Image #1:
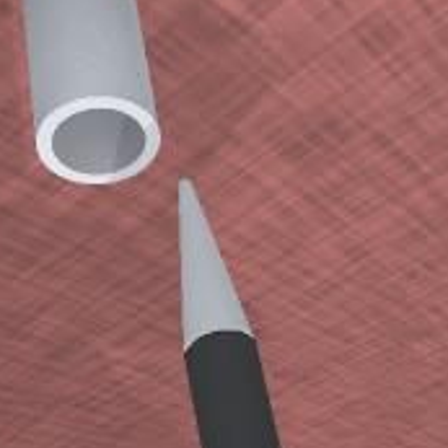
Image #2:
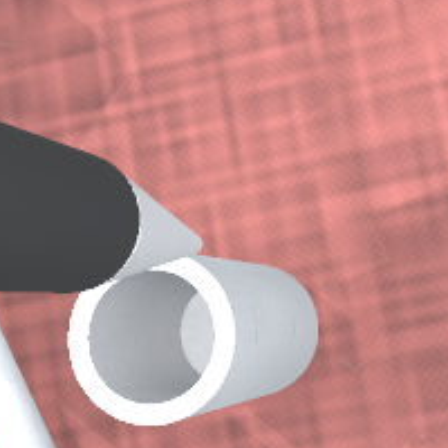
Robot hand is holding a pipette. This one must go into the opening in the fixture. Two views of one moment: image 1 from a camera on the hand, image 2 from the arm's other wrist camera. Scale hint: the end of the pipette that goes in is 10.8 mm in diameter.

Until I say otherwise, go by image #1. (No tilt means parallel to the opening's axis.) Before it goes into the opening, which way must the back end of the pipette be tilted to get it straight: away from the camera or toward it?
The back end must be tilted 3° toward the camera.

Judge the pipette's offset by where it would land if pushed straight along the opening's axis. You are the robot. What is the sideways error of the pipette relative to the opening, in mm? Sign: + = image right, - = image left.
+13.0 mm

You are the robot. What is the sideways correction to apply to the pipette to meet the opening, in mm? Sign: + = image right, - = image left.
-13.0 mm

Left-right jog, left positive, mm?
13.0 mm

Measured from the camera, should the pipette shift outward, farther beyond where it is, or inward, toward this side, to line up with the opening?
Inward

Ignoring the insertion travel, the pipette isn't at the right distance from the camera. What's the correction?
Bring it closer to the camera.
